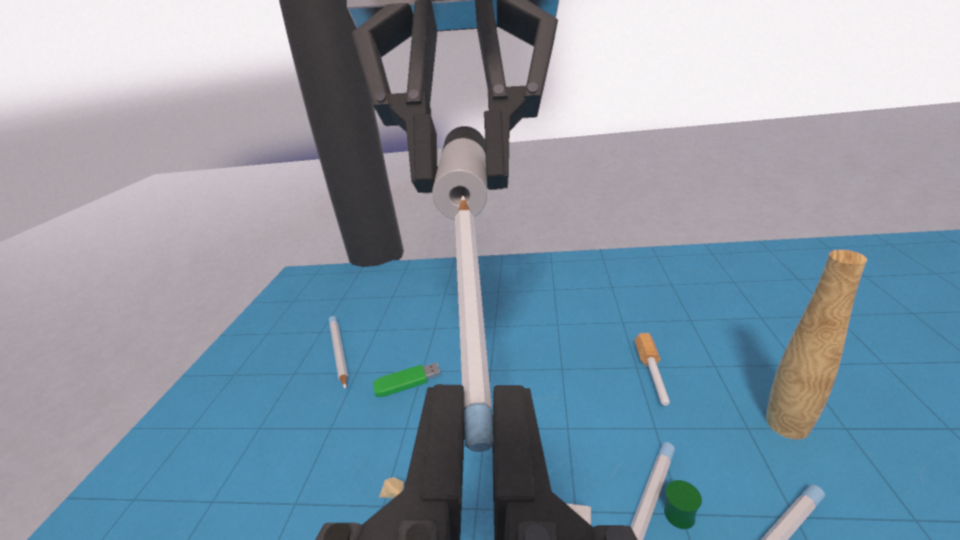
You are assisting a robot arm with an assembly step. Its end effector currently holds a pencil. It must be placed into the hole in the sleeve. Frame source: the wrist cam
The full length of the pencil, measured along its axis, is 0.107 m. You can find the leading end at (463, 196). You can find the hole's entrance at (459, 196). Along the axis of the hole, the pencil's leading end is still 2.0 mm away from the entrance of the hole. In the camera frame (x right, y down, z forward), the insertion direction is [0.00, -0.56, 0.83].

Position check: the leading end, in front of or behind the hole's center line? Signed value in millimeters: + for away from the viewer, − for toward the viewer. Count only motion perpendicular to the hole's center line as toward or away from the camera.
-1
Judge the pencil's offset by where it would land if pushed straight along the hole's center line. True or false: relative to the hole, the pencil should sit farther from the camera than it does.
True
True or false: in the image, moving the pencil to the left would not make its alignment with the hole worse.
True
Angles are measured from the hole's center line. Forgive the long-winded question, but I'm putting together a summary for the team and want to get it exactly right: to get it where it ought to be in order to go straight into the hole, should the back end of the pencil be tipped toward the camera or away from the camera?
Toward
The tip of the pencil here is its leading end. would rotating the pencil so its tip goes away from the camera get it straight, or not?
yes
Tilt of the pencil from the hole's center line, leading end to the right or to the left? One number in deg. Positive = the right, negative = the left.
-5
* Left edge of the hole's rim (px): (449, 195)
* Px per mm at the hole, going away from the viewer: 2.1
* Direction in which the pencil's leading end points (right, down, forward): [-0.07, -0.72, 0.70]
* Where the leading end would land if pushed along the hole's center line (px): (463, 195)
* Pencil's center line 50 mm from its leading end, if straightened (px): (457, 260)
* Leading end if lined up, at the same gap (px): (459, 198)
